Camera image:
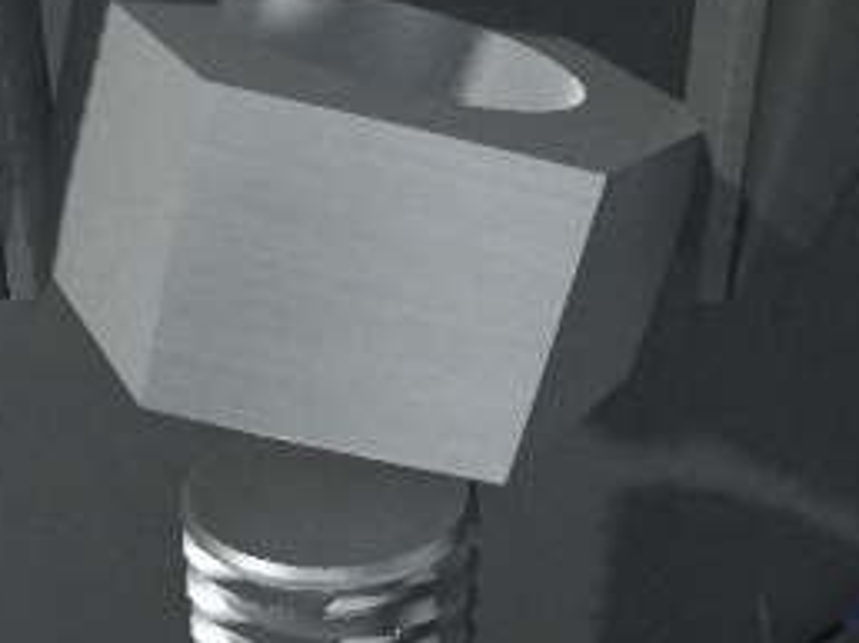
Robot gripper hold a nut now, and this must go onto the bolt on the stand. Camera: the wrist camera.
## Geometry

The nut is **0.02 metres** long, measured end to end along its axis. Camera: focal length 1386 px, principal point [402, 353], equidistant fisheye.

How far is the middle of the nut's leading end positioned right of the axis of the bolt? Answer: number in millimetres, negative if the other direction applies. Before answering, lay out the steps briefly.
Leading end at [333, 313], bolt at [328, 486]
Gap along the axis ≈ 15.2 mm
Pushed straight on, it lands at [336, 493]
Its miss has a component of 7.7 px right
Scale that way ≈ 12.99 px/mm
Offset = 7.7 / 12.99 = 0.6 mm
Answer: 0.6
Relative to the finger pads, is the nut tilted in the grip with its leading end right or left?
left
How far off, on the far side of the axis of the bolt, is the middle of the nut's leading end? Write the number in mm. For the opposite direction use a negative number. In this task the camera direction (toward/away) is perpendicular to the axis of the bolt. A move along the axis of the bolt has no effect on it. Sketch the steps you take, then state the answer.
Leading end at [333, 313], bolt at [328, 486]
Gap along the axis ≈ 15.2 mm
Pushed straight on, it lands at [336, 493]
Its miss has a component of 7.4 px toward the camera
Scale that way ≈ 6.98 px/mm
Offset = 7.4 / 6.98 = 1.1 mm
Answer: -1.1
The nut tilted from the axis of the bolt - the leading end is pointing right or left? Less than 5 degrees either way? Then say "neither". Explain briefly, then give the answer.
Leading end at [333, 313]
20 mm back along its center line: [401, 48]
If it were straight, that would be at [330, 40]
The difference has a component of 71.7 px right
At about 15.12 px/mm, that's 71.7 / 15.12 = 4.7 mm
Its tail end leans asin(4.7 / 20) = 14° that way, so its leading end points left
Answer: left
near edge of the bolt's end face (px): [330, 568]
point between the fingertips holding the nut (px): [367, 263]
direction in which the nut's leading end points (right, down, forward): [-0.24, 0.87, 0.43]
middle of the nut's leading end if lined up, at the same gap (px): [325, 307]
